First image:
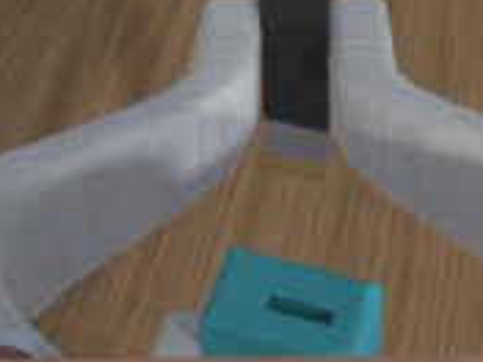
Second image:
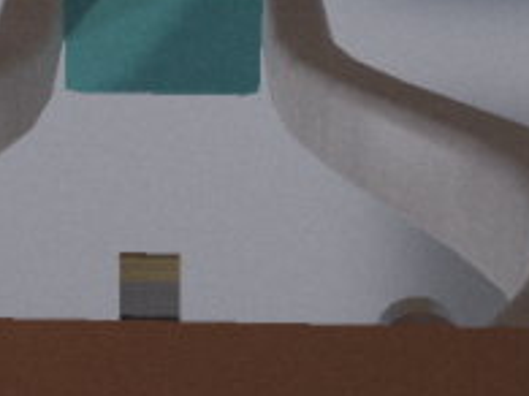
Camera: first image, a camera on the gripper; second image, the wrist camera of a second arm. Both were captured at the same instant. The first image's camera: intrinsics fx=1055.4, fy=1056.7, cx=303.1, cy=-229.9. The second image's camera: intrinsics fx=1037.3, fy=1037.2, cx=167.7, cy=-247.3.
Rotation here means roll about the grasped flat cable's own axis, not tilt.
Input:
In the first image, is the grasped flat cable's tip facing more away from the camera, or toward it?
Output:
away

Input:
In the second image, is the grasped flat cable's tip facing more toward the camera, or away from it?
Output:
toward

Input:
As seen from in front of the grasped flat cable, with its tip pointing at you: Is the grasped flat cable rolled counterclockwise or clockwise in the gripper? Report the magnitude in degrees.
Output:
16° counterclockwise

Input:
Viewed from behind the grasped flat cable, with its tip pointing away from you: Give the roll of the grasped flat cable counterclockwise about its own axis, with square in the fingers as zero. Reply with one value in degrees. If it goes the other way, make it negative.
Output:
-16
